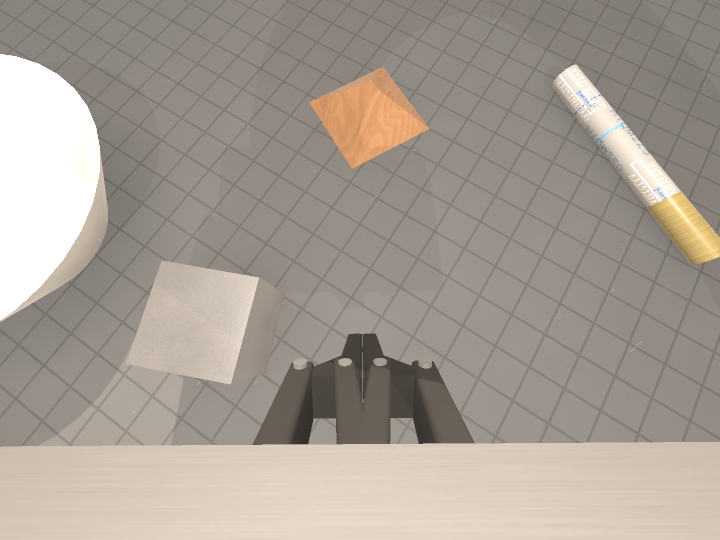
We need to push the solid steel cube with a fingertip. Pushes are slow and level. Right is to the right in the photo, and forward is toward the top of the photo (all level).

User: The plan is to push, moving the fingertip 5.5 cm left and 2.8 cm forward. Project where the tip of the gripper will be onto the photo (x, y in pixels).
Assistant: (244, 288)

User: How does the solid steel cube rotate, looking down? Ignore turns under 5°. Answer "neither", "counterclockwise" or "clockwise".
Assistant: counterclockwise
